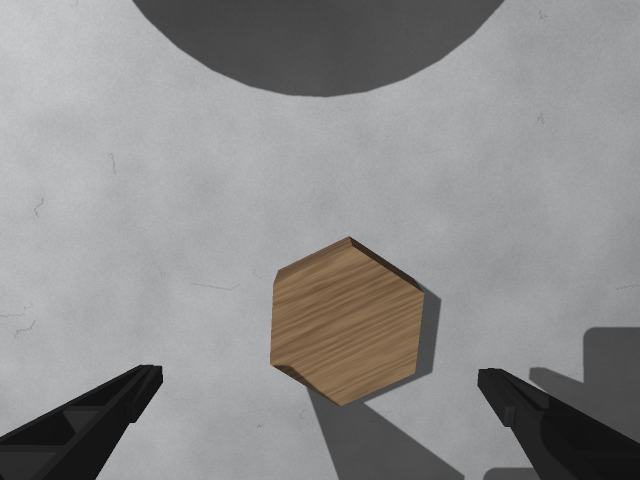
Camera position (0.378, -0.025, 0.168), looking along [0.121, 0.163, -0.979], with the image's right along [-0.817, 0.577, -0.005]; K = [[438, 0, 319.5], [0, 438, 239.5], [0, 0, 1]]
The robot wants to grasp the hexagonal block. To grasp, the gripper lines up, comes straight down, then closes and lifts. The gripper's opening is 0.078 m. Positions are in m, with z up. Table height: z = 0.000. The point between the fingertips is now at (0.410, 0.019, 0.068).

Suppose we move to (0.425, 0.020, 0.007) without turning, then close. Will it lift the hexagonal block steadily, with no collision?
No
